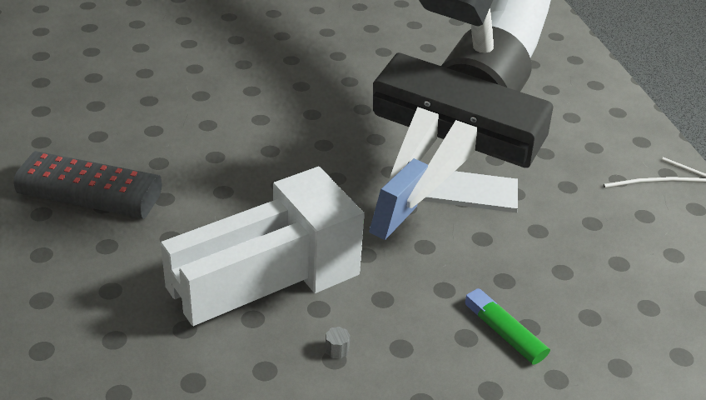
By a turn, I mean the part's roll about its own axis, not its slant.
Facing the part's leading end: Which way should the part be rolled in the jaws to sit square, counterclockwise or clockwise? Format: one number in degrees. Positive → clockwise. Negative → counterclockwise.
-5
